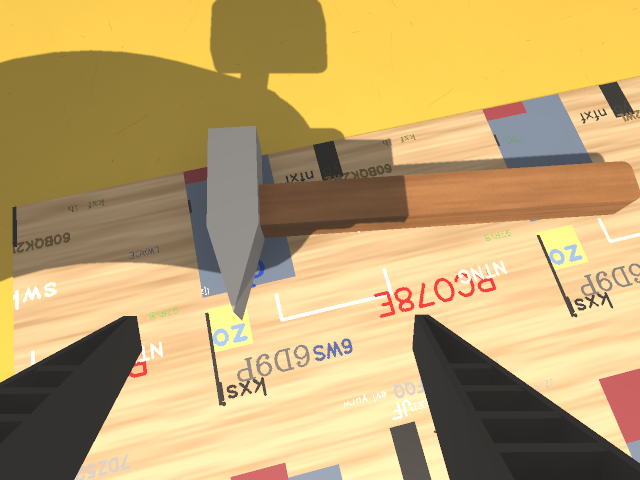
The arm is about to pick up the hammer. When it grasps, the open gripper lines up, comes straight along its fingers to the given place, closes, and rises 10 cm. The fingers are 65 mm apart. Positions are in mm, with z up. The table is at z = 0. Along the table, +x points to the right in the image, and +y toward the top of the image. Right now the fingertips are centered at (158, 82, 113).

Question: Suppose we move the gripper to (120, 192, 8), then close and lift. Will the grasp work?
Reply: Yes

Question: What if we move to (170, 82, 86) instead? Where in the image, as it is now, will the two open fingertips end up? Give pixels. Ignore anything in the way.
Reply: (214, 345) and (436, 344)

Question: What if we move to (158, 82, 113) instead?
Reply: (138, 332) and (414, 331)
